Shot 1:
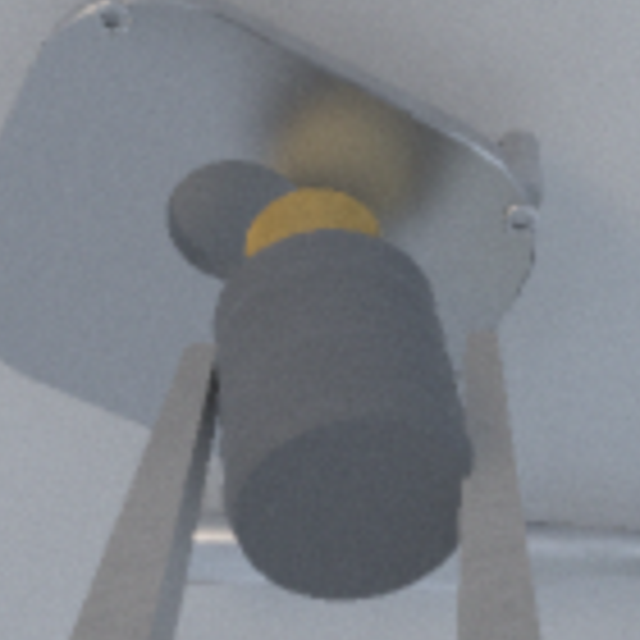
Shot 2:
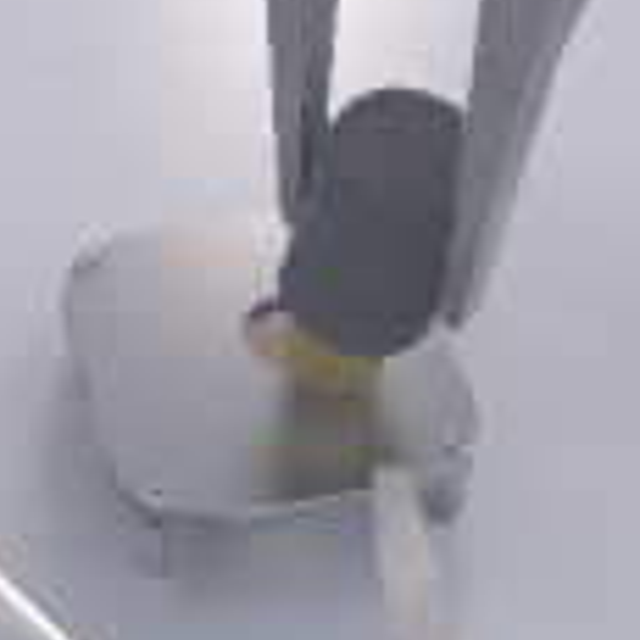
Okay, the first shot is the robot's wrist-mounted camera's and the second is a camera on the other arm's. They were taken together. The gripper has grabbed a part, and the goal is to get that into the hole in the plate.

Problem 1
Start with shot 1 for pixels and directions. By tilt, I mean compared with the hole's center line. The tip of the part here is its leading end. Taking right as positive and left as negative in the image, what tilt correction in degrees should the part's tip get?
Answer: 10°
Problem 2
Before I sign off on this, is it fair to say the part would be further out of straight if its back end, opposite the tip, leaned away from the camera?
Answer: No
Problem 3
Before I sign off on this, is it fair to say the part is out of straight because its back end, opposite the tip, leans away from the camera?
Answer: No
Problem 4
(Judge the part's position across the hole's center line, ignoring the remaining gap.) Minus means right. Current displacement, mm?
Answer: -8.6 mm
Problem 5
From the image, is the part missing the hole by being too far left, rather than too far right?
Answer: No
